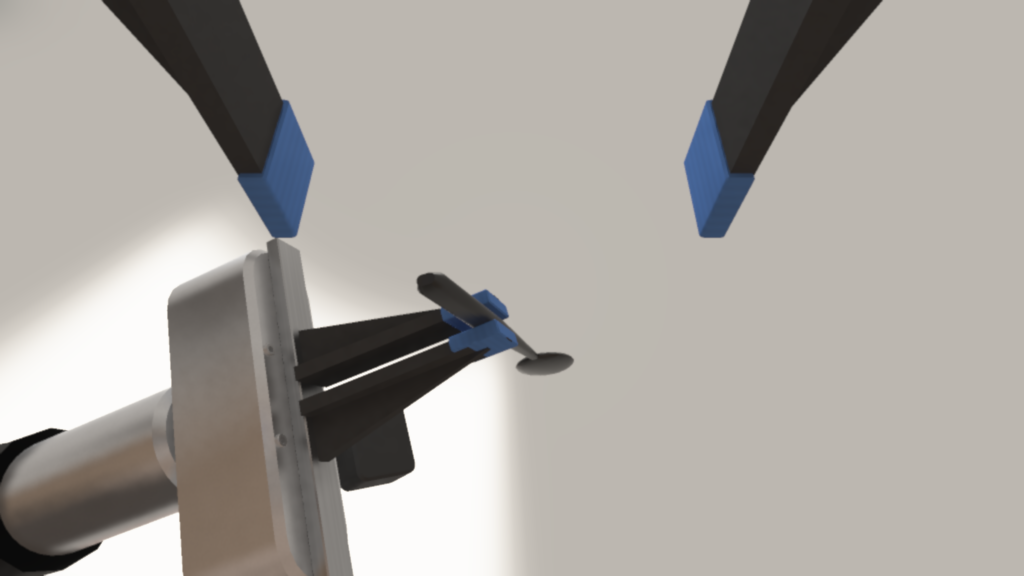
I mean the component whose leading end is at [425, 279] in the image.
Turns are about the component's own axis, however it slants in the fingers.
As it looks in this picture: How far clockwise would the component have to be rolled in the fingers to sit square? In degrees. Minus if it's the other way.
-7
